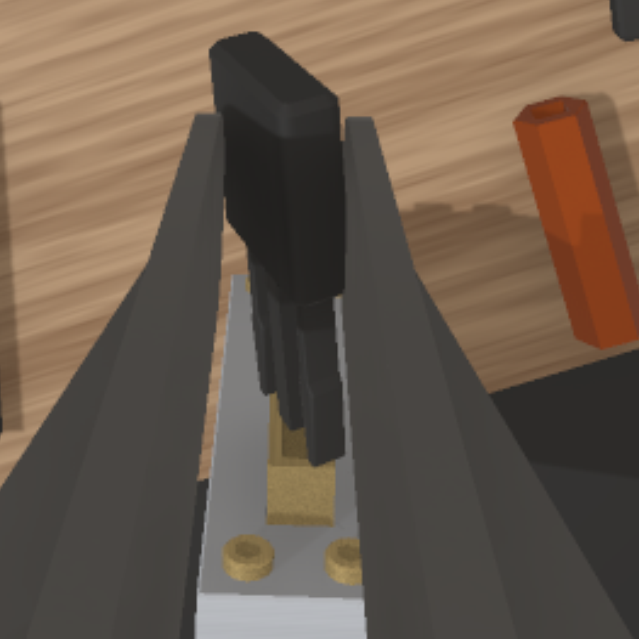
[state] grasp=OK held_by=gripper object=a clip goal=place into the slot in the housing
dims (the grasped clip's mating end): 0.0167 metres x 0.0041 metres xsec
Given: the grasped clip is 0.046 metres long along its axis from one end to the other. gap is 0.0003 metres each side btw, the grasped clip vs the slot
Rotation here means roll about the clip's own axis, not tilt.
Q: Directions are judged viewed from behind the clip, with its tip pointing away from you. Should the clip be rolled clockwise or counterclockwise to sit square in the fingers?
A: Clockwise

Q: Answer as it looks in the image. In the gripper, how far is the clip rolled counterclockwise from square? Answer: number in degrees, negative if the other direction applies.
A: 25
